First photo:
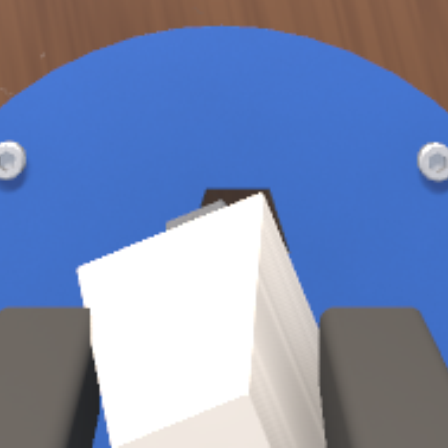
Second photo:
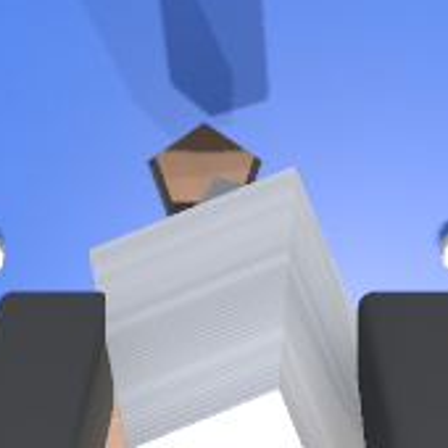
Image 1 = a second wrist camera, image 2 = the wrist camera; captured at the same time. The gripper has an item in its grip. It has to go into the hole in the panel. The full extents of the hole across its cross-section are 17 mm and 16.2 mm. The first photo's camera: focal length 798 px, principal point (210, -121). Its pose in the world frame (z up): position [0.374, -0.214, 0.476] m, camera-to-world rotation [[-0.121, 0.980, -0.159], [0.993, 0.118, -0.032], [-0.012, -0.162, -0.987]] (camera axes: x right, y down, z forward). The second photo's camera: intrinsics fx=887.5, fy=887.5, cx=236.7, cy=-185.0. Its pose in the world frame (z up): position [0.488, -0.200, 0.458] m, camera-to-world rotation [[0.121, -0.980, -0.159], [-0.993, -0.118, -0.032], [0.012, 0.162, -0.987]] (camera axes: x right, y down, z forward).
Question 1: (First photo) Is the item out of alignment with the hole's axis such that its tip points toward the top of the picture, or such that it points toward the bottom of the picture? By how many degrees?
9 degrees up
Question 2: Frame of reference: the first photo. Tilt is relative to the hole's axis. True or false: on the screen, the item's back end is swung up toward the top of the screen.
False
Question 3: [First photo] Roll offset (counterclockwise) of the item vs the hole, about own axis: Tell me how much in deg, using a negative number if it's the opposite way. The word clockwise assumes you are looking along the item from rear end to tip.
22
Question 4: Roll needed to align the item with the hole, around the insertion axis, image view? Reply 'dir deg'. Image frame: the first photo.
cw 22
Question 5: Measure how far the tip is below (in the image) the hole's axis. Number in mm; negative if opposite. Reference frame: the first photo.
-1
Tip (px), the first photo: (209, 246)
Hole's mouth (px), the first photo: (237, 234)
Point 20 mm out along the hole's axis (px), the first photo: (240, 272)
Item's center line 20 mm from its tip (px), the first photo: (209, 315)
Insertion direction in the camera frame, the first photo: [0.01, 0.16, 0.99]
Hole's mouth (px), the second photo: (204, 178)
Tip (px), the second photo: (235, 225)
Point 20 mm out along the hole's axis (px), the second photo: (201, 264)
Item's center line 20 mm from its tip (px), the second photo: (235, 302)
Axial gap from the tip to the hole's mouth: 10 mm
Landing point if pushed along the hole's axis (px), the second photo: (235, 183)
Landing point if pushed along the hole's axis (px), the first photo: (210, 228)
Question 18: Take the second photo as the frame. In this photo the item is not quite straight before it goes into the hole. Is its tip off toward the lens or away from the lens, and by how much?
Away from the lens, 9°
